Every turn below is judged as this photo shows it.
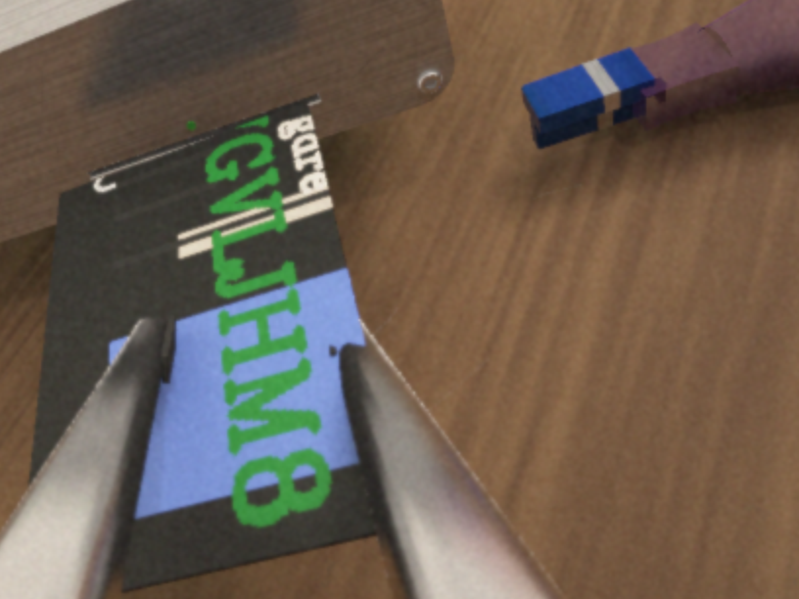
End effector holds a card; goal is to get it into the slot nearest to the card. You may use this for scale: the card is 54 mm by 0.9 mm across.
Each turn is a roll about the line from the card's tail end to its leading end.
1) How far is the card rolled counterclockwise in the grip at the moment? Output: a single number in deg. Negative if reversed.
19.7

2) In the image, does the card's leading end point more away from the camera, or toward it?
away
